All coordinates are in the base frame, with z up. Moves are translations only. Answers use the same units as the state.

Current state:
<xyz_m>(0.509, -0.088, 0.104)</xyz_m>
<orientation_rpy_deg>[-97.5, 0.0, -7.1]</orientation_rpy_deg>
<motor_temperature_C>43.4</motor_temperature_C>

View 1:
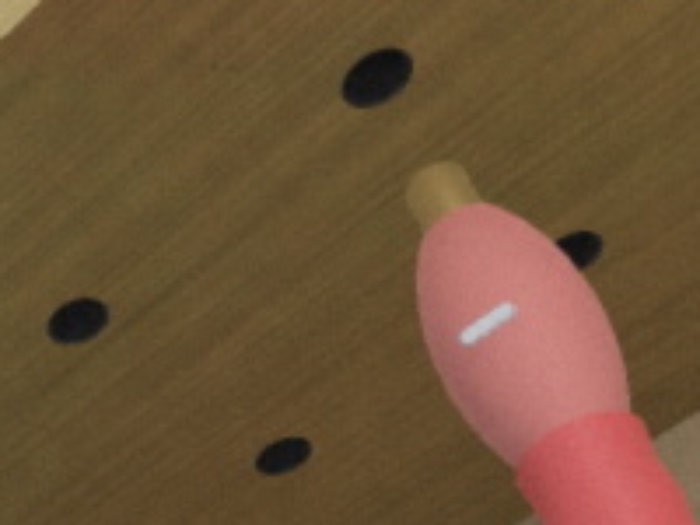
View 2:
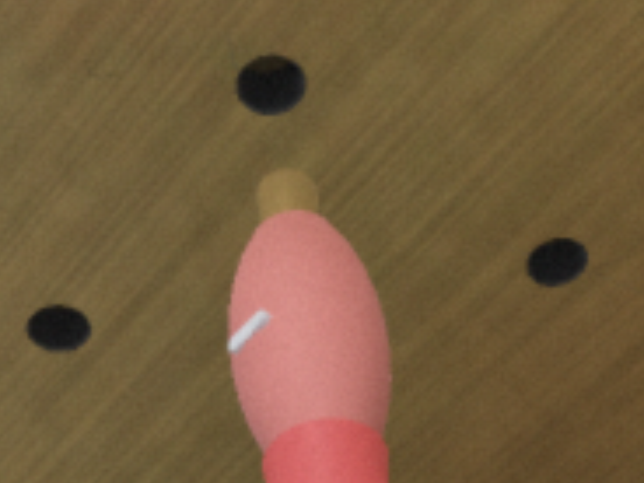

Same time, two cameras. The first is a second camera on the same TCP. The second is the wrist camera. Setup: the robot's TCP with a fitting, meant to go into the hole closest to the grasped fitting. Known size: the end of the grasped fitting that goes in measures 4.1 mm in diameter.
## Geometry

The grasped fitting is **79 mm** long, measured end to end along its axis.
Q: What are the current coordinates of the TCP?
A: (0.509, -0.088, 0.104)
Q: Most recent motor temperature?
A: 43.4 C
